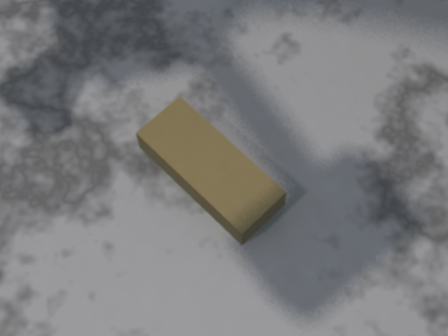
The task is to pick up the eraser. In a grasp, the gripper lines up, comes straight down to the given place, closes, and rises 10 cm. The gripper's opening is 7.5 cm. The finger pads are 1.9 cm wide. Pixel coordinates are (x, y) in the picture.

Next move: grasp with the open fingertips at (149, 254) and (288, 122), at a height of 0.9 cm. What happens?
It's held firmly, and lifts cleanly.
